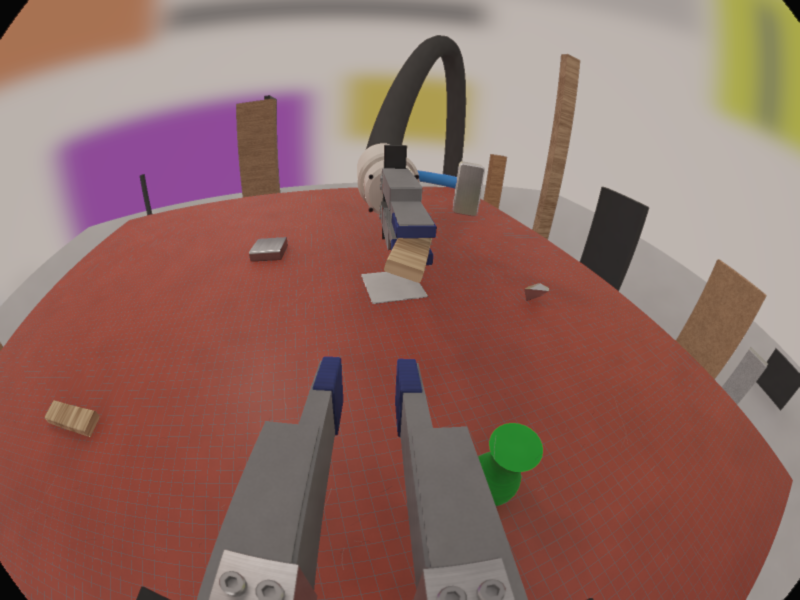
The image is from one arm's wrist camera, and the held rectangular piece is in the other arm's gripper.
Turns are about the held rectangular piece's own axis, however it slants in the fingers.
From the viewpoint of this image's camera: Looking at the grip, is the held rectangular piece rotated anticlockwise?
no

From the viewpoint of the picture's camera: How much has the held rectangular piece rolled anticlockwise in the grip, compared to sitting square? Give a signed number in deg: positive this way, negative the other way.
-13

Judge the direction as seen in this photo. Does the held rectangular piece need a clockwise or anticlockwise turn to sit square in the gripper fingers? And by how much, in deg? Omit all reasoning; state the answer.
13° anticlockwise
